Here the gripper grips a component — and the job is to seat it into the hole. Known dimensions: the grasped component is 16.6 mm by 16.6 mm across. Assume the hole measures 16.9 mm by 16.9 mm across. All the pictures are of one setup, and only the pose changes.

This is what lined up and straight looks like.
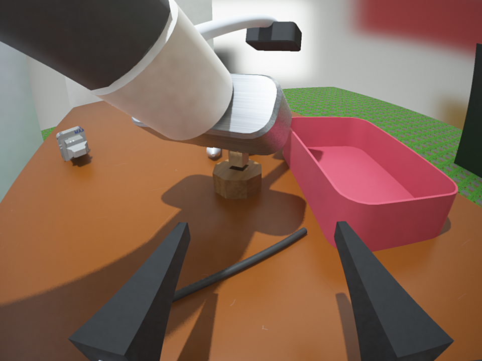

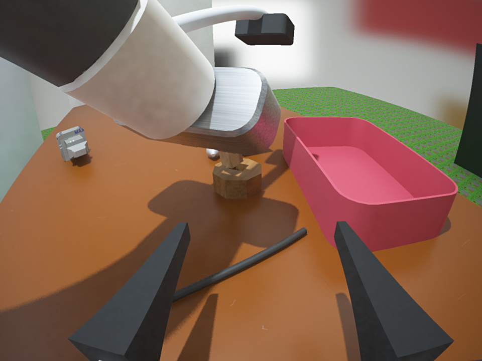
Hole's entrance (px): (239, 166)
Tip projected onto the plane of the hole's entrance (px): (233, 171)
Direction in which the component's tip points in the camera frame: [0.19, 0.81, 0.56]

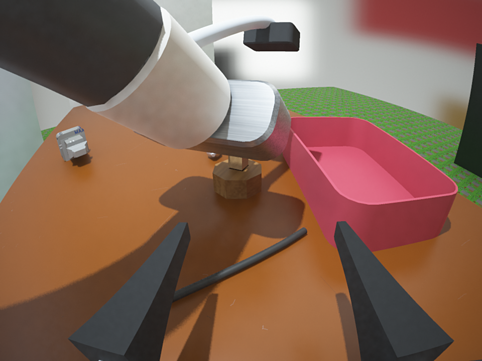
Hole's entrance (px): (239, 166)
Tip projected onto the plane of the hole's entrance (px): (238, 167)
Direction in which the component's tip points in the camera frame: [-0.01, 0.89, 0.46]

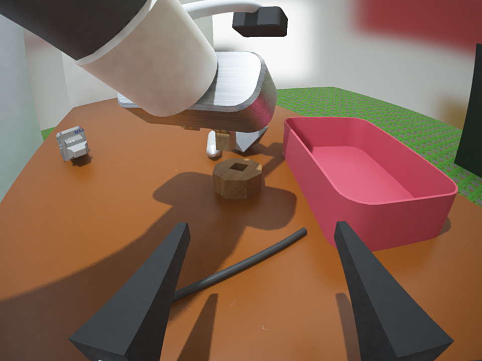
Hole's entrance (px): (239, 166)
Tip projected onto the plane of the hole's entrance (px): (227, 166)
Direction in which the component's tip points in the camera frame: [0.02, 0.91, 0.42]

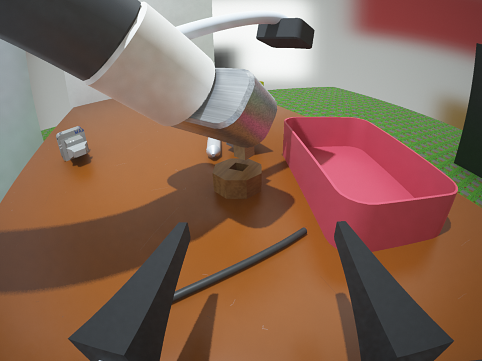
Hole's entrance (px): (239, 166)
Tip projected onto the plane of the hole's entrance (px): (244, 161)
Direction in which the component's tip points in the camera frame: [0.04, 0.84, 0.54]

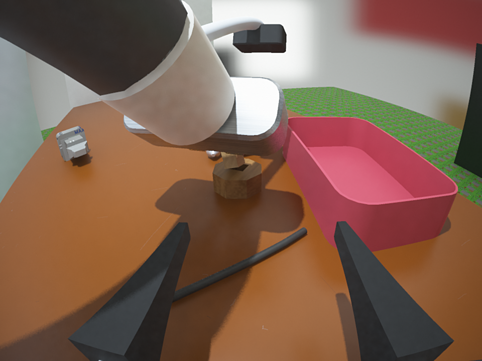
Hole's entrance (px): (239, 166)
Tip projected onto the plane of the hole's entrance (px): (235, 169)
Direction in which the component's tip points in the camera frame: [0.23, 0.95, 0.22]

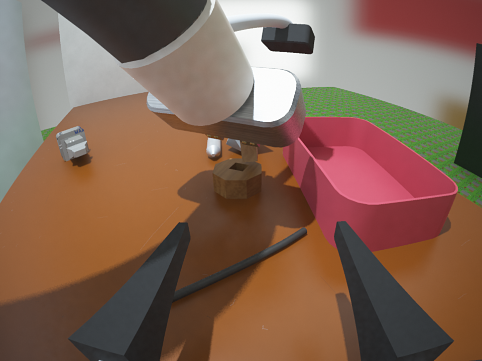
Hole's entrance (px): (239, 166)
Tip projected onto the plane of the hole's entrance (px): (250, 163)
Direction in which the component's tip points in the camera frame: [0.12, 0.84, 0.53]
